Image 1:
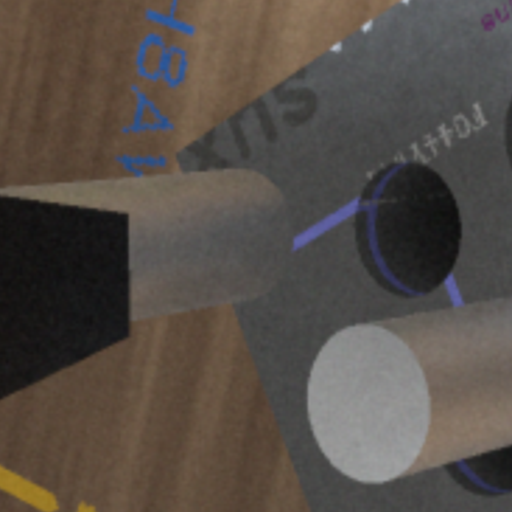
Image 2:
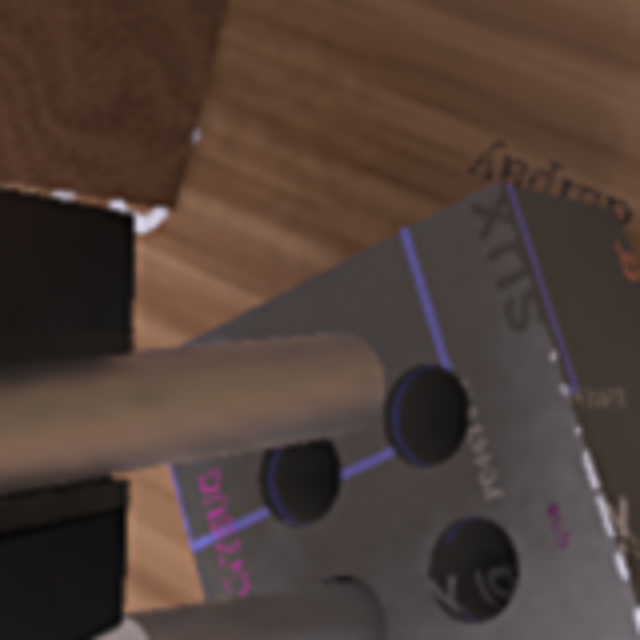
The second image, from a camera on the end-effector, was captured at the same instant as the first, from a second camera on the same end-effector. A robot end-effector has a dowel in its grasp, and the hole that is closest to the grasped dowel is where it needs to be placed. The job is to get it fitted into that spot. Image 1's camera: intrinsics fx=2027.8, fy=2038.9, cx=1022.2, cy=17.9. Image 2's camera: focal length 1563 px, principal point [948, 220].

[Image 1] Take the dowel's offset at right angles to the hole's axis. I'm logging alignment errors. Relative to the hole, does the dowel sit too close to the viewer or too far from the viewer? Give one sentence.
It sits too far from the viewer.
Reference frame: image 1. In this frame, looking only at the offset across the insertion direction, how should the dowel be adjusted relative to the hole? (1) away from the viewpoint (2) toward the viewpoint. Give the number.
2
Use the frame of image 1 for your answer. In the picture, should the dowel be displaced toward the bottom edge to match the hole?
Yes
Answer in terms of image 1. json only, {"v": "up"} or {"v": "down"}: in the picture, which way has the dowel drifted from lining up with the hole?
{"v": "up"}
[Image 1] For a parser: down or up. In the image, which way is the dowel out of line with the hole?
up
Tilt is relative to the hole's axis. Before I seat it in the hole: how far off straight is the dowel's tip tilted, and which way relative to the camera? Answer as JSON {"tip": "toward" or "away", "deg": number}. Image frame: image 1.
{"tip": "away", "deg": 6}
